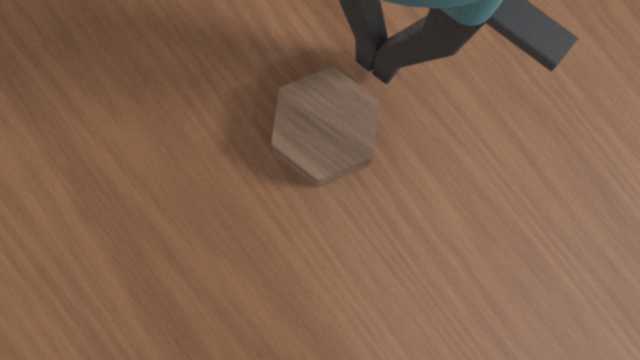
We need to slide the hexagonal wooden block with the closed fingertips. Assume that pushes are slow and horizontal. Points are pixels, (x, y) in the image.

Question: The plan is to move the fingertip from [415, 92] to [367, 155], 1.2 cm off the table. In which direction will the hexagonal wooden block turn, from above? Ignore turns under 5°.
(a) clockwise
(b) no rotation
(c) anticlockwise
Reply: a
